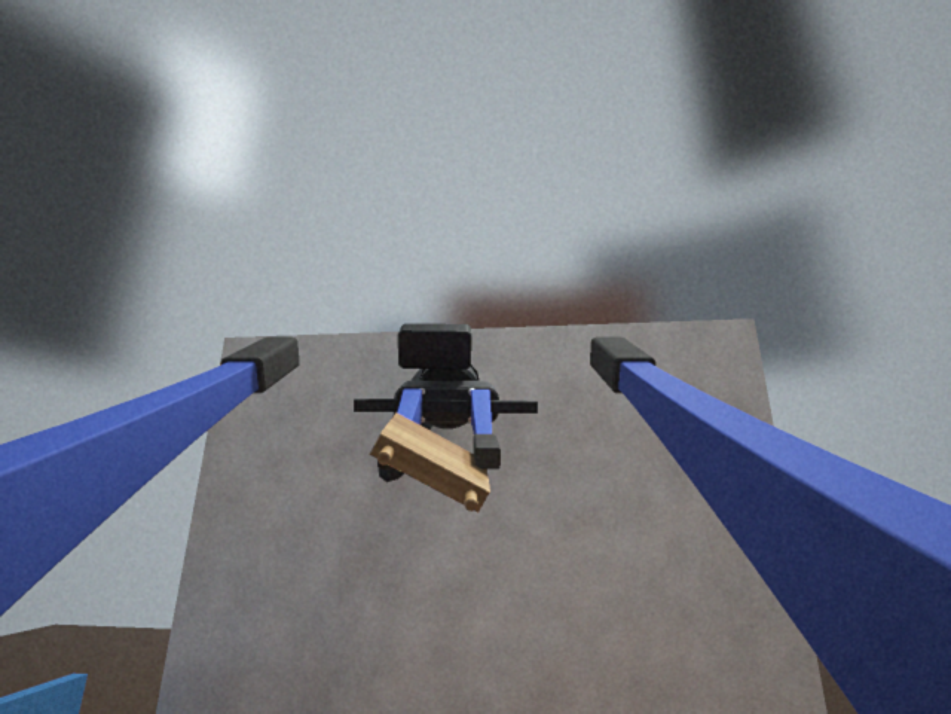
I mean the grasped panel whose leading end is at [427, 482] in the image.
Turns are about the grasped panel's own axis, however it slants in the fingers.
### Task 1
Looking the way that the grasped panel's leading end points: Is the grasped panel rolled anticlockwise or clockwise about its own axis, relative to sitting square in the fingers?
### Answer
anticlockwise
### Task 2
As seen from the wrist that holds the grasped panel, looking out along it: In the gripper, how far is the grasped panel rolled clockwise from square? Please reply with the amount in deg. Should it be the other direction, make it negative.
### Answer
-28
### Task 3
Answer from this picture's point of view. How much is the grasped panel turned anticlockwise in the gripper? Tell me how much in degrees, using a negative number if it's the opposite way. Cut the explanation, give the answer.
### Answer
-28
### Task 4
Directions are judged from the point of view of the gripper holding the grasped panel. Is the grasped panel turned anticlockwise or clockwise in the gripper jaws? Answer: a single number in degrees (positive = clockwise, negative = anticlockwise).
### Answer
-28
